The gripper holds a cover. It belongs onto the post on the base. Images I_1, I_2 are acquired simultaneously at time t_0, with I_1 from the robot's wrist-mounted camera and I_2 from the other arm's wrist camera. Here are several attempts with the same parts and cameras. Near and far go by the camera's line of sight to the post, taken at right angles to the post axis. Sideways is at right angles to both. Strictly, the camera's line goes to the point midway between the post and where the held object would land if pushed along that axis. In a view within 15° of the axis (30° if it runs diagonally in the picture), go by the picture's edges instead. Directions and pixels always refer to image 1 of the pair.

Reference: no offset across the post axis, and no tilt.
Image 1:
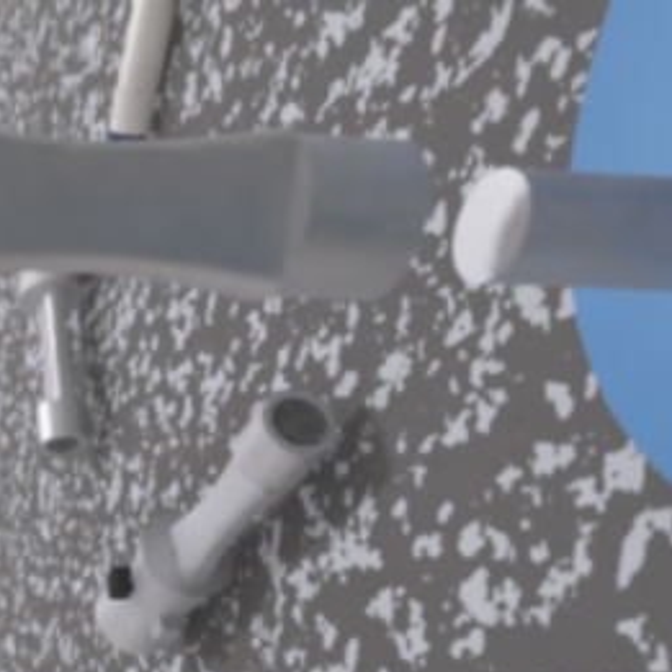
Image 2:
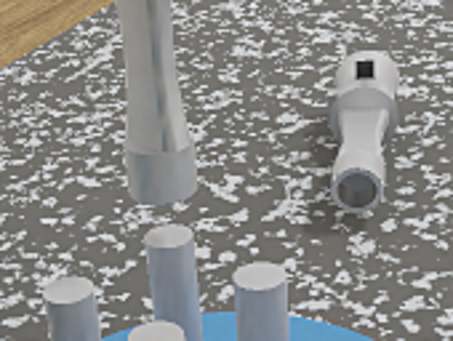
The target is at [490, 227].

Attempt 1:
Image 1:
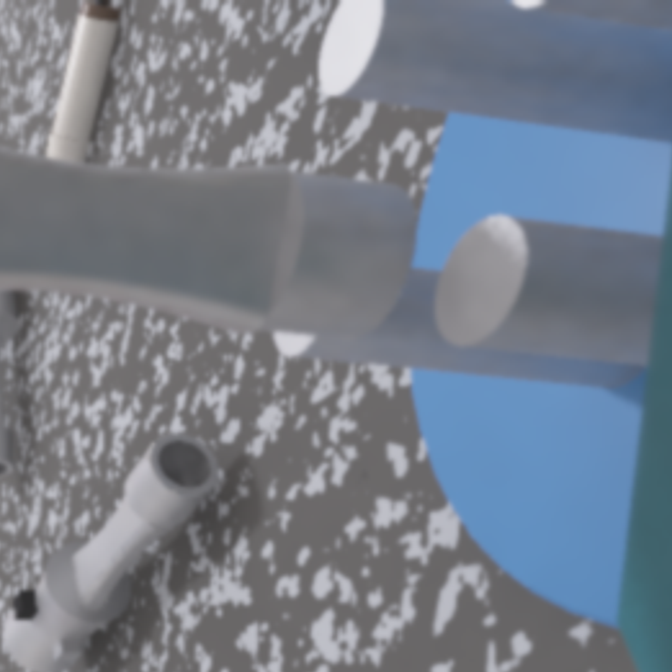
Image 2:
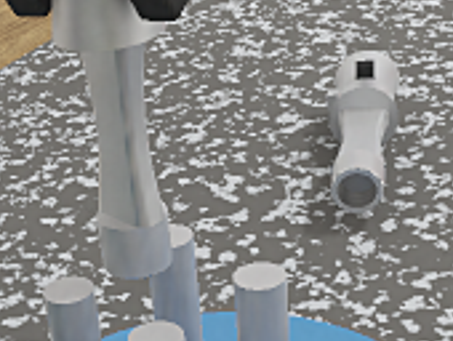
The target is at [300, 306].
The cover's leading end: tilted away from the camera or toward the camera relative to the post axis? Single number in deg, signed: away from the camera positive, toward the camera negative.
0
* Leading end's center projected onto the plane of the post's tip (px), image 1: [370, 264]
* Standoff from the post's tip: 0 mm

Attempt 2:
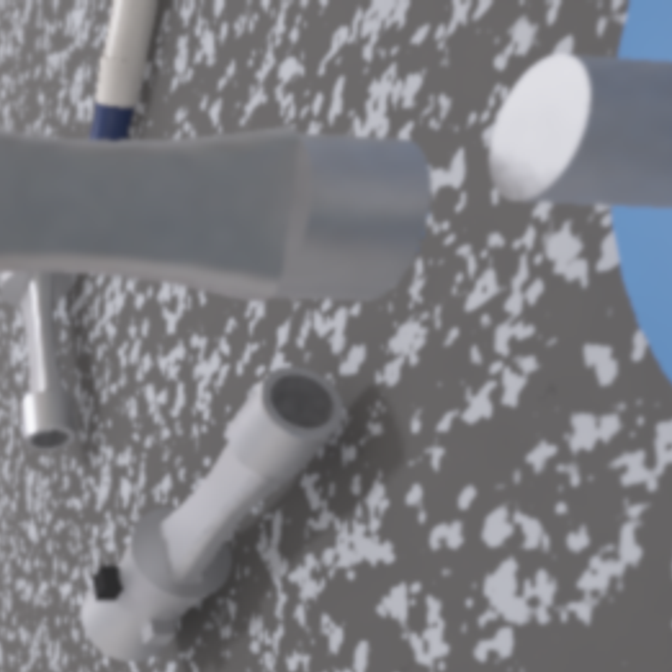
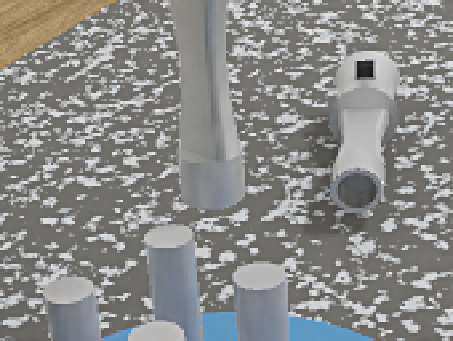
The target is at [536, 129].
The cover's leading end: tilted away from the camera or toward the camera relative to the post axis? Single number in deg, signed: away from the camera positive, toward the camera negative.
0
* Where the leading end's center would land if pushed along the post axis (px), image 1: [393, 222]
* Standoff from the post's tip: 1 mm

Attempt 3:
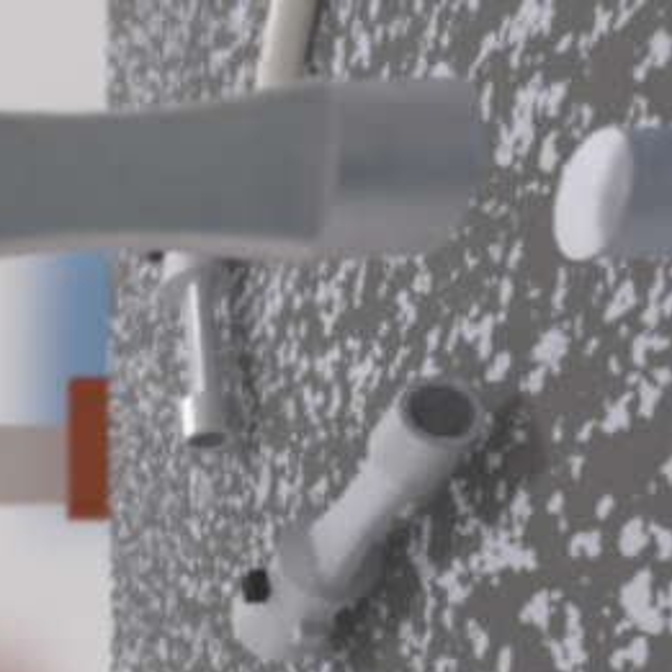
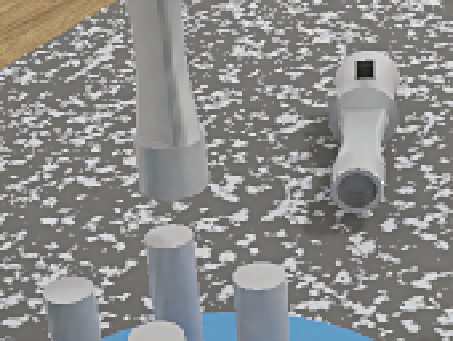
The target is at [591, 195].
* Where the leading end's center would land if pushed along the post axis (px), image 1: [590, 164]
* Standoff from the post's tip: 13 mm
